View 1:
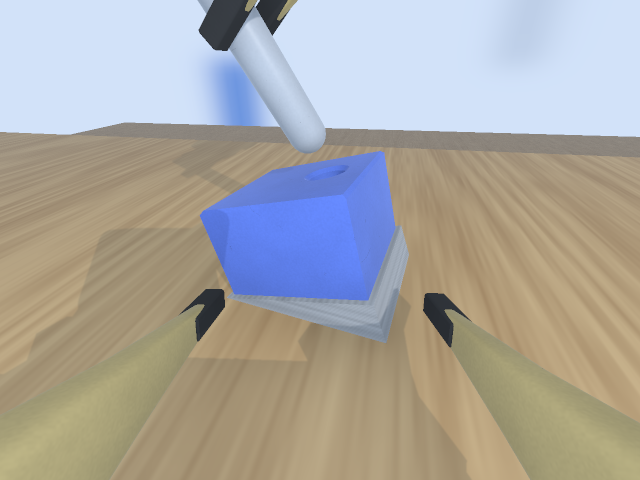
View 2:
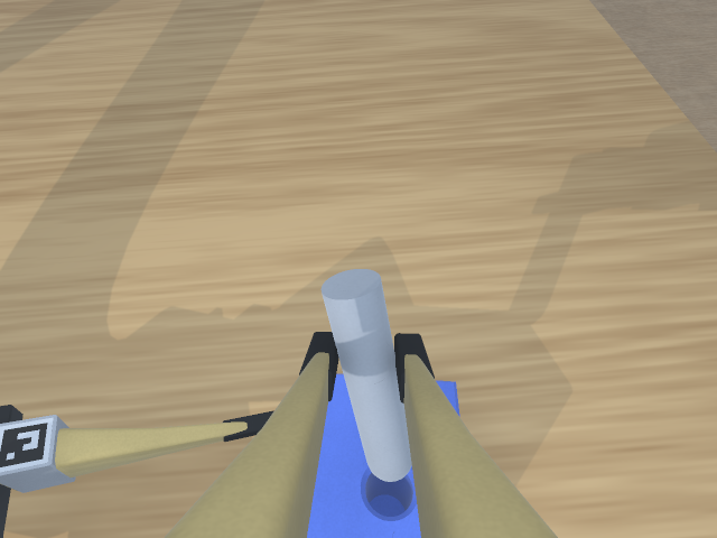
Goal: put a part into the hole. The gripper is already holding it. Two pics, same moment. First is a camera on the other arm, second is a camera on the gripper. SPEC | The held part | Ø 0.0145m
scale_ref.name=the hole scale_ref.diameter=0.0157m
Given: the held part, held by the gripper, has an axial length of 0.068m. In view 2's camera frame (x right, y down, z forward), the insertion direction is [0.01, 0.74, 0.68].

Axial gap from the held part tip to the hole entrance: 0.0094 m
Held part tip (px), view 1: (316, 149)
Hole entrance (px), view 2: (389, 487)
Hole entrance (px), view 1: (326, 172)
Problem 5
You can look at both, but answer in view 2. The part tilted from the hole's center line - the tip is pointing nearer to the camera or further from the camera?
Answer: Nearer
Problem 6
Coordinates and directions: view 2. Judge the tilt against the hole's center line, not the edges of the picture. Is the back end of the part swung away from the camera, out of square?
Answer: Yes
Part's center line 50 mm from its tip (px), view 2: (364, 344)
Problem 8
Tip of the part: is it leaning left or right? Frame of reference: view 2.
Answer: Right.
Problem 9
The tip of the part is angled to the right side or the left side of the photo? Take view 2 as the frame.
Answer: It is angled to the right side.
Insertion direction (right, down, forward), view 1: [0.24, 0.88, 0.41]
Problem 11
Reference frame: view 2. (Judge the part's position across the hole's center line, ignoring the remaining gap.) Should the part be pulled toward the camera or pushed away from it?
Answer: pulled
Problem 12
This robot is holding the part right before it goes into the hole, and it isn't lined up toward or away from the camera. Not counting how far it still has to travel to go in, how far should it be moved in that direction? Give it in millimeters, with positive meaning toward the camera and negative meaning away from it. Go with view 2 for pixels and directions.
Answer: +2.2 mm
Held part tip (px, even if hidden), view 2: (393, 470)
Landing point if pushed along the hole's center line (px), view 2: (391, 481)
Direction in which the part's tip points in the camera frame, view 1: [0.53, 0.72, 0.44]
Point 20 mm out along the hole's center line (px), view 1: (314, 121)
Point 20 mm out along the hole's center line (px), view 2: (392, 463)
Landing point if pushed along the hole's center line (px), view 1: (322, 172)
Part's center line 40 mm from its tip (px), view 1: (254, 48)
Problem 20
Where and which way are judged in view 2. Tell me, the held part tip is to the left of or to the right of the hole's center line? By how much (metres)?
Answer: Right, 0.0003 m
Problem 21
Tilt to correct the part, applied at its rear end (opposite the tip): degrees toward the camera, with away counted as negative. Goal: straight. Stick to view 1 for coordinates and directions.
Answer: -4.9°
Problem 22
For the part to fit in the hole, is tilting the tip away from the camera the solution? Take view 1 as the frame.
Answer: No
